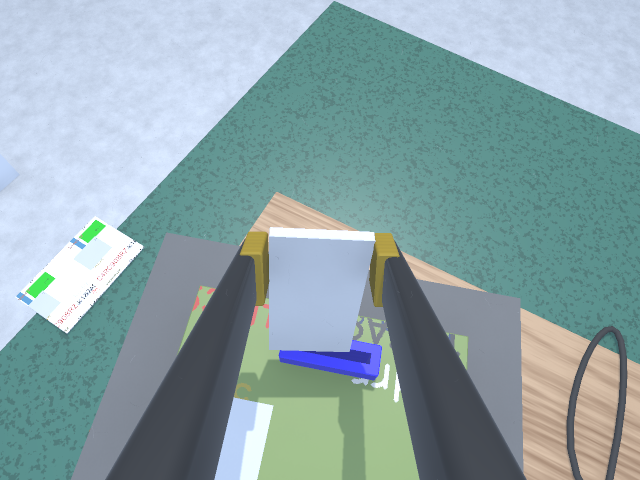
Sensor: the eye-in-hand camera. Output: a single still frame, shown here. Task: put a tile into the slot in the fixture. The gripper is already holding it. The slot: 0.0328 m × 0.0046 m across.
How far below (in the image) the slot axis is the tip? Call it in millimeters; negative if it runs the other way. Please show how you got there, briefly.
Tip at [309, 346], slot at [330, 351]
Gap along the axis ≈ 1.3 mm
Pushed straight in, it lands at [309, 347]
Its miss has a component of 3.2 px toward the top of the picture
Scale that way ≈ 2.46 px/mm
Offset = 3.2 / 2.46 = 1.3 mm
Answer: -1.3
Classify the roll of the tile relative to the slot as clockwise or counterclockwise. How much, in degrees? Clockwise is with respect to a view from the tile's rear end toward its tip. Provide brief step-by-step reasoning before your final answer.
Across its tip, its midline runs from [269, 345] to [349, 348]
Matched to the slot, that would run from [270, 339] to [348, 354]
So it's rolled about 10° counterclockwise
Answer: counterclockwise, 10°
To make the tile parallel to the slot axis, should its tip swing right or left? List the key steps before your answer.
Tip at [309, 346]
50 mm back along its center line: [318, 265]
If it were straight, that would be at [312, 306]
The difference has a component of 6.1 px right
At about 3.15 px/mm, that's 6.1 / 3.15 = 1.9 mm
Its rear end leans asin(1.9 / 50) = 2° that way, so its tip points left
Answer: right
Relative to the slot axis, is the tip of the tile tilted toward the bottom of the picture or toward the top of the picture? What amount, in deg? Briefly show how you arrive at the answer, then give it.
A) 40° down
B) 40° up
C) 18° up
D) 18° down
Tip at [309, 346]
50 mm back along its center line: [318, 265]
If it were straight, that would be at [312, 306]
The difference has a component of 44.6 px toward the top of the picture
At about 2.95 px/mm, that's 44.6 / 2.95 = 15.1 mm
Its rear end leans asin(15.1 / 50) = 18° that way, so its tip points toward the bottom of the picture
Answer: D
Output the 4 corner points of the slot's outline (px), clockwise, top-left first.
[292, 337], [371, 353], [369, 364], [290, 348]
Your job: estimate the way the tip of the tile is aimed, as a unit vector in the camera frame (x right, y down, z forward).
[-0.08, 0.70, 0.71]
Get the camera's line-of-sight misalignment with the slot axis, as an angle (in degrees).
14°
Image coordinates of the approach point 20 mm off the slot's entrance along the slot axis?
[334, 338]
